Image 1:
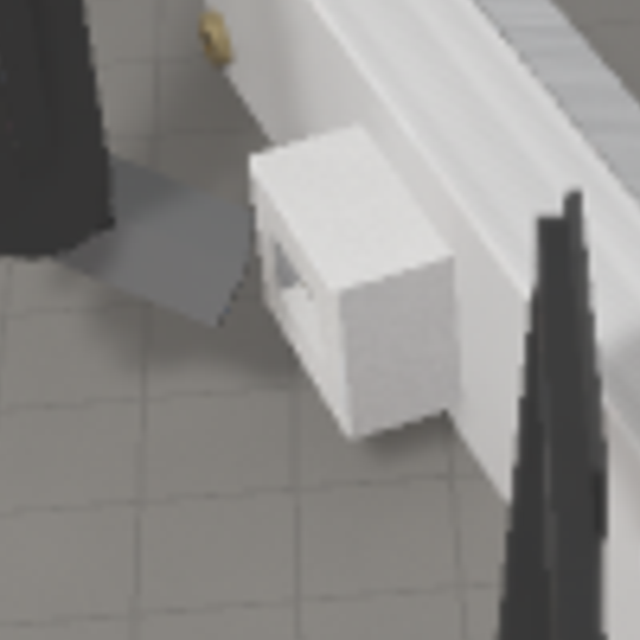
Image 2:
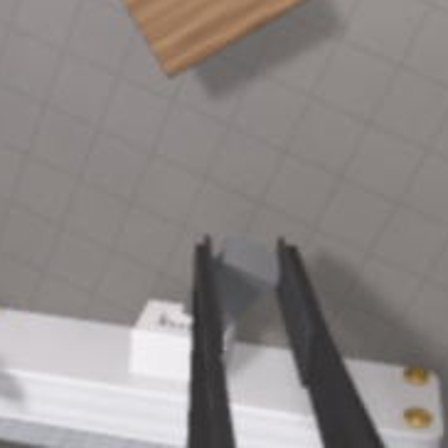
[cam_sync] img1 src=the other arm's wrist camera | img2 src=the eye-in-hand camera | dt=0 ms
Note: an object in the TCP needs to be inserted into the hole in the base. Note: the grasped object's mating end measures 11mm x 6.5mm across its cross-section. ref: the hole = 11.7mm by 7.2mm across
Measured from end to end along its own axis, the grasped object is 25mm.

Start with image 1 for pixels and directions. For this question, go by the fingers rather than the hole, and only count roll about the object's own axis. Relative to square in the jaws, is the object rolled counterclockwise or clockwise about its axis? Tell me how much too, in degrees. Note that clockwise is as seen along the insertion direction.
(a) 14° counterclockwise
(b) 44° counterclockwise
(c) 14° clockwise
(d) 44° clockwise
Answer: c
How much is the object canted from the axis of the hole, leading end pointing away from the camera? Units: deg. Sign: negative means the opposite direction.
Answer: -3
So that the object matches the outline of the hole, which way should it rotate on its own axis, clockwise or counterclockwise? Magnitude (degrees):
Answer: 6° clockwise
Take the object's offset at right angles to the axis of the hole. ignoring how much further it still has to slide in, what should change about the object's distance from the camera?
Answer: make it closer
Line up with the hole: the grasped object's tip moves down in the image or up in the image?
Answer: down
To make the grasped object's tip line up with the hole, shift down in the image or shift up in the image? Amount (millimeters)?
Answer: 3.8 mm down
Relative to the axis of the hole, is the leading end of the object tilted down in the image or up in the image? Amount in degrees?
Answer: 39° down
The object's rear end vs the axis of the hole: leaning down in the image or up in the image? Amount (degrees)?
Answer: 39° up
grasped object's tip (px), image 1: (238, 270)
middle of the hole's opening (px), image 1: (297, 297)
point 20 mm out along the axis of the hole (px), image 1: (81, 364)
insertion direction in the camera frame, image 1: [0.92, -0.28, 0.28]
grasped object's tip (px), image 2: (205, 311)
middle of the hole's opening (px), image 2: (185, 320)
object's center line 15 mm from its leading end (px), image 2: (233, 281)
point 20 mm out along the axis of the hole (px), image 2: (189, 242)
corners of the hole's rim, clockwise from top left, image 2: (164, 310), (212, 317), (207, 331), (157, 324)
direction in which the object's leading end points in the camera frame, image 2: [-0.35, 0.49, 0.80]
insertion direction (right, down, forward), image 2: [-0.03, 0.92, 0.39]
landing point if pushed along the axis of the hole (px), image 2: (204, 325)
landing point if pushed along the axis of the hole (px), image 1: (277, 258)
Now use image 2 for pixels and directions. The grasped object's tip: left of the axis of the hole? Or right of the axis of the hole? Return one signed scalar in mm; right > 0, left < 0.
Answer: +4.6
